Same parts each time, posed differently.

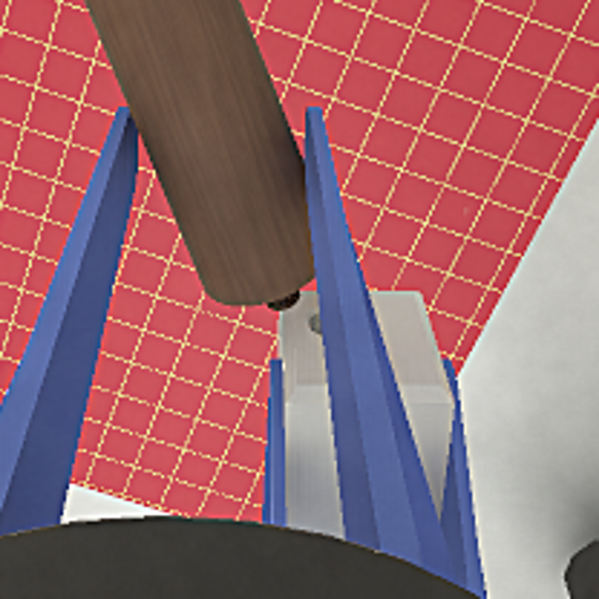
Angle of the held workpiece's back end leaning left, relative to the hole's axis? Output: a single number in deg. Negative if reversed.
19
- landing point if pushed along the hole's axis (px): (283, 319)

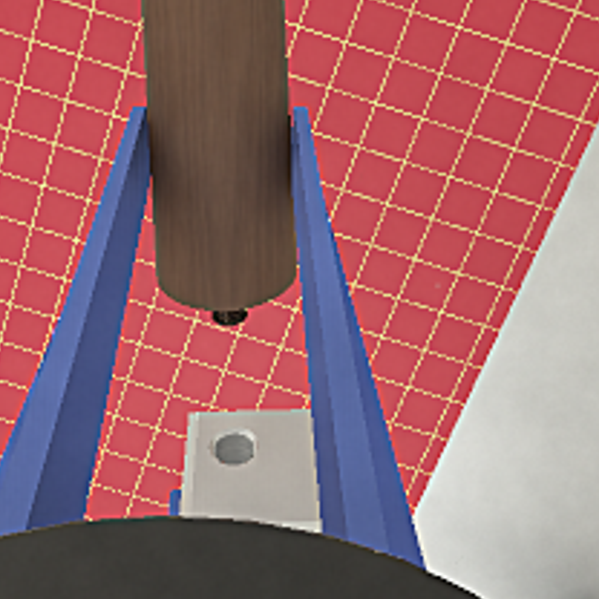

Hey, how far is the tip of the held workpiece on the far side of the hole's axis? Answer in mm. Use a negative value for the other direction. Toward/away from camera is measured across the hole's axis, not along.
11

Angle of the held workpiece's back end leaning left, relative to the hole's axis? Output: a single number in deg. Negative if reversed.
0
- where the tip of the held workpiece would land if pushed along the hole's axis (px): (233, 407)

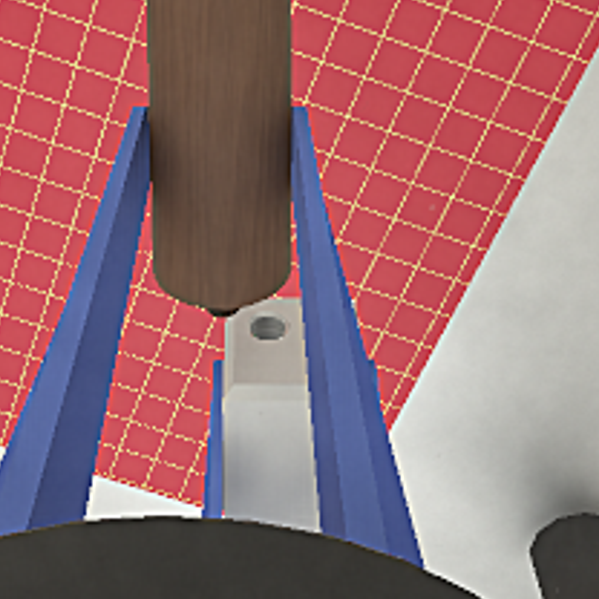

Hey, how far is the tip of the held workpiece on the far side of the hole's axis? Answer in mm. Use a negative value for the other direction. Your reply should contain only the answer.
-15

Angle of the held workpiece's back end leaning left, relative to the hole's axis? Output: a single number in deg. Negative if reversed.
0
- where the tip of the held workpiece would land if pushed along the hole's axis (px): (223, 370)

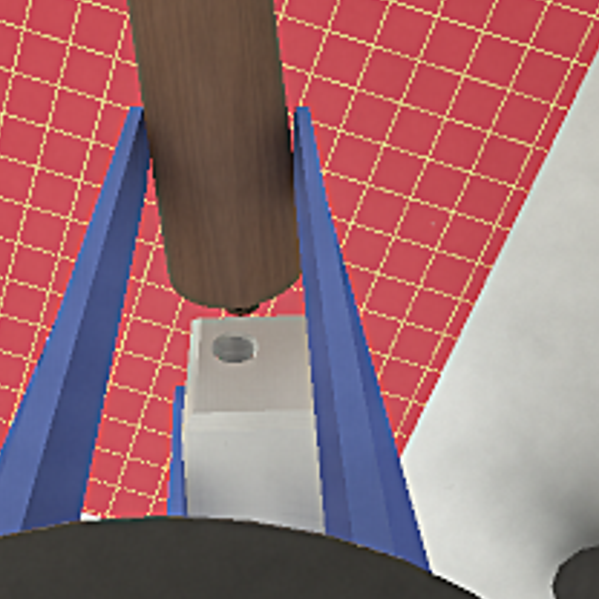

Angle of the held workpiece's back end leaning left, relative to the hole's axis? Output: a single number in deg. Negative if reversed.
4
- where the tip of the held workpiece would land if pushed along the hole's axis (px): (244, 346)

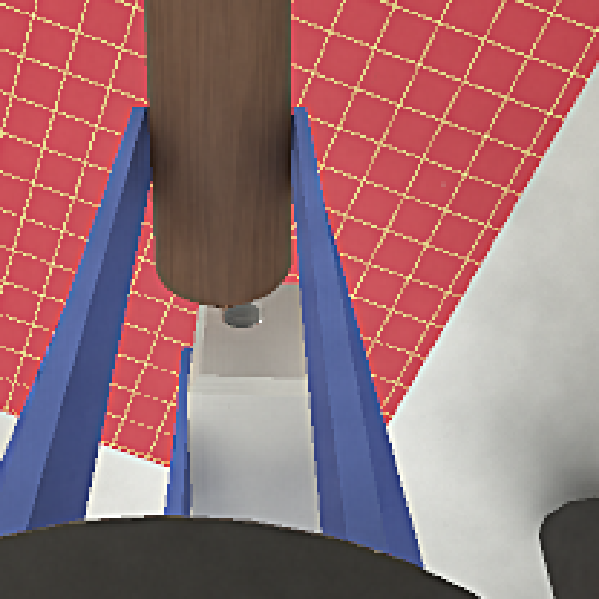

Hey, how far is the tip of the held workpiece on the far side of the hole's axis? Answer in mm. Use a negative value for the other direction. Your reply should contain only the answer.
-3

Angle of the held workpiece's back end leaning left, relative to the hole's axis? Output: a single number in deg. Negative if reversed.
0
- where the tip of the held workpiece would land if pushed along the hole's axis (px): (224, 320)

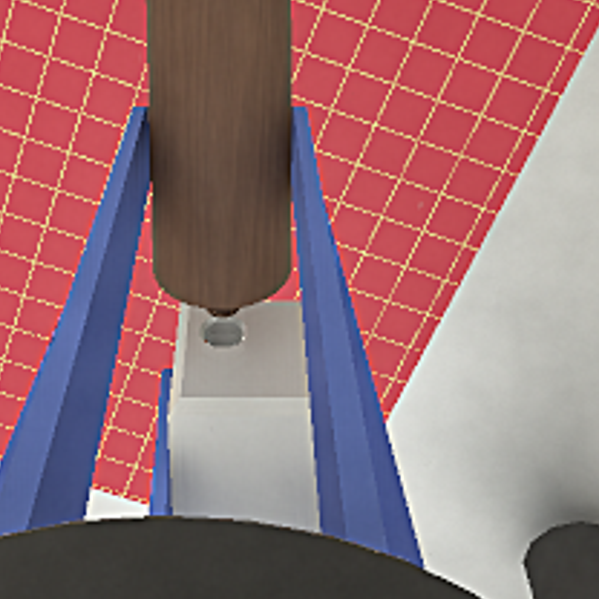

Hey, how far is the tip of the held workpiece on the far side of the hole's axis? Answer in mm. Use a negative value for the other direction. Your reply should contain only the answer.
0

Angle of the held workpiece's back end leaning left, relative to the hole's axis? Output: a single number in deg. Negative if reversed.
0
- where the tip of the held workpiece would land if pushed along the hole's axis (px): (223, 330)
